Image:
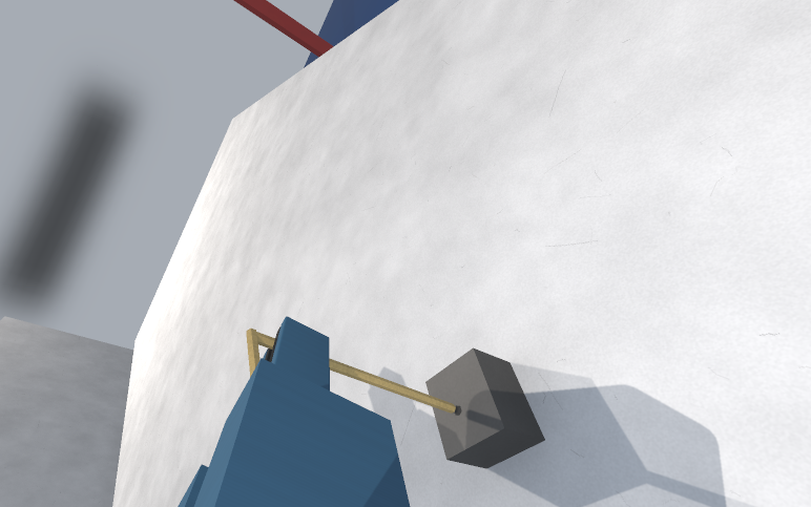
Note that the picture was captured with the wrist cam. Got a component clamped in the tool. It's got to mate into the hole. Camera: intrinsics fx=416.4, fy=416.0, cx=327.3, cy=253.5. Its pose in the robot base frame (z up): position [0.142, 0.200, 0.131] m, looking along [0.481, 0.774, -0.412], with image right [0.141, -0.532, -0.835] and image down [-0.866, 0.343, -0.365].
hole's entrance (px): [457, 410]
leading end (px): [452, 408]
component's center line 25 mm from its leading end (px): [393, 387]
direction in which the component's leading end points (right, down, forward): [0.84, 0.40, 0.37]
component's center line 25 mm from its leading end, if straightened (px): [393, 391]
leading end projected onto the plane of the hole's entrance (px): [458, 410]
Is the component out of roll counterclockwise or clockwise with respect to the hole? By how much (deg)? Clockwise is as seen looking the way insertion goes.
Hard to tell from this view: probably between 5 degrees counterclockwise and 40 degrees counterclockwise. I'd look again from closer, or from another side.
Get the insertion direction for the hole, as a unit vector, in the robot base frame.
[0.00, 0.00, -1.00]
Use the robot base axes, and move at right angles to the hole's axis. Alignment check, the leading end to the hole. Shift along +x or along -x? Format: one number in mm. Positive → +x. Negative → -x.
0.1
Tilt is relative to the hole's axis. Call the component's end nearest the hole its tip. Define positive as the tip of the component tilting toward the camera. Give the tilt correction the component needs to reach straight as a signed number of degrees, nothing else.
-2
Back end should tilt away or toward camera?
toward
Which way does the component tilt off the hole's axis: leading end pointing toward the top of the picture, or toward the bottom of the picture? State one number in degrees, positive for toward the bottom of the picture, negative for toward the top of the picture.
3
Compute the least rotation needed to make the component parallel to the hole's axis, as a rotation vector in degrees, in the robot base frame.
[1, -3, 0]
